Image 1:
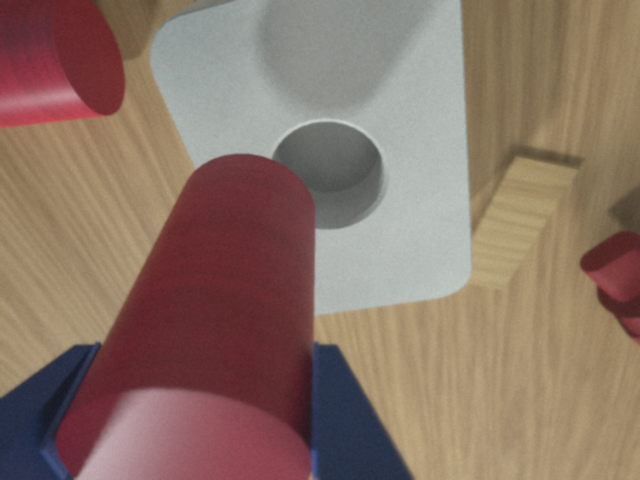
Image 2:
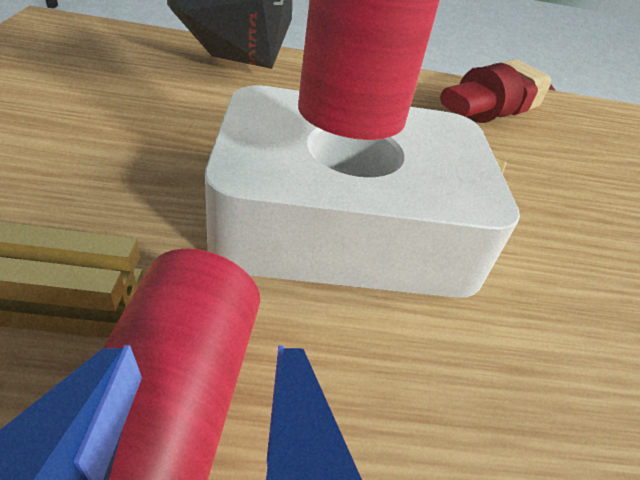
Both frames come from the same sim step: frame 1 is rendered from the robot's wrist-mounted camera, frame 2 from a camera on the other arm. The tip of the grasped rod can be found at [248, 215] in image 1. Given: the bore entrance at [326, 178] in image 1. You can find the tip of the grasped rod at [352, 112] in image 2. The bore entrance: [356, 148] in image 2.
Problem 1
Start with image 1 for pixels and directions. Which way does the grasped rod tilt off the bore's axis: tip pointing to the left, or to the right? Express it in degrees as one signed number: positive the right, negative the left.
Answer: -2
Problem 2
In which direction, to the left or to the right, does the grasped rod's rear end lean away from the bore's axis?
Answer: right
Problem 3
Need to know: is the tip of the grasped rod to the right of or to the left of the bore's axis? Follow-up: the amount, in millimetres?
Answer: left, 17.6 mm
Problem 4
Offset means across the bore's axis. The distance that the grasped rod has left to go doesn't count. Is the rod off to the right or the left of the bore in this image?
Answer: The left
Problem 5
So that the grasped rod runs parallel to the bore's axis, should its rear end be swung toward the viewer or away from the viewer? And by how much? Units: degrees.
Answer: away, 1 degree
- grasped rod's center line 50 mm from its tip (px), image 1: [200, 413]
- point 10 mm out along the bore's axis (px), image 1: [325, 198]
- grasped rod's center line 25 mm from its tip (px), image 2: [369, 19]
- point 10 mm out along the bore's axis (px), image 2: [362, 121]
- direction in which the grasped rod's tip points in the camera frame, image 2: [-0.14, 0.75, 0.64]
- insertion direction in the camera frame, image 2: [-0.15, 0.73, 0.67]
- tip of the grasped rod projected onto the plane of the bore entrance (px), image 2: [339, 173]
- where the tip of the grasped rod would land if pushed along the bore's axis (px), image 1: [261, 171]
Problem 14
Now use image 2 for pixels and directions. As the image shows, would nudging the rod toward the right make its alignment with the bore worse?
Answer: No
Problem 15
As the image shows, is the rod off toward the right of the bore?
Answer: No
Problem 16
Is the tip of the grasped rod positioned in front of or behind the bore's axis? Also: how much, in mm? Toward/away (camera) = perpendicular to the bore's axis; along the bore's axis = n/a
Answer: in front, 17.2 mm
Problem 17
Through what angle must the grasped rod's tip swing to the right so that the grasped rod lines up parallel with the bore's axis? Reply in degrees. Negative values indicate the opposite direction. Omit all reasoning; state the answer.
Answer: -1
